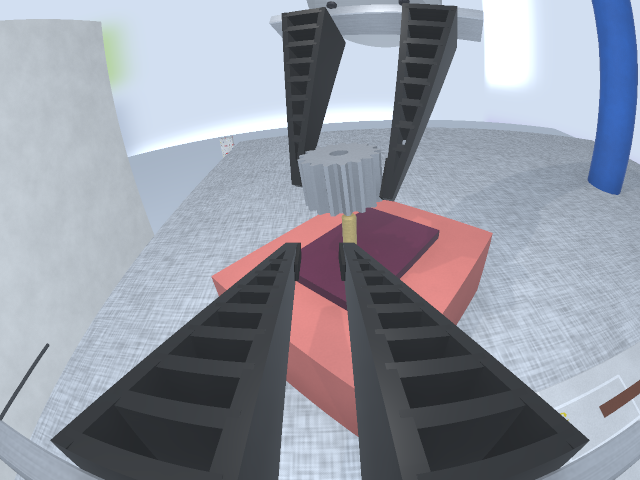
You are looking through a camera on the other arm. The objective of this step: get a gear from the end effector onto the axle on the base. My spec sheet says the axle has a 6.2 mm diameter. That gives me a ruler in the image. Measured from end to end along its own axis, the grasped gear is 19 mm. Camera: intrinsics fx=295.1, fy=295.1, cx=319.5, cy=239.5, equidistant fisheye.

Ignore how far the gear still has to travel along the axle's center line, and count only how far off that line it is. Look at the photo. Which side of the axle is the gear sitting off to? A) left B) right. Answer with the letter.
A
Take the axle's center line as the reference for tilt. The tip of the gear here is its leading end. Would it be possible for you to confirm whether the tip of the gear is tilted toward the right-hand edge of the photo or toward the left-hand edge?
It is tilted toward the right-hand edge.
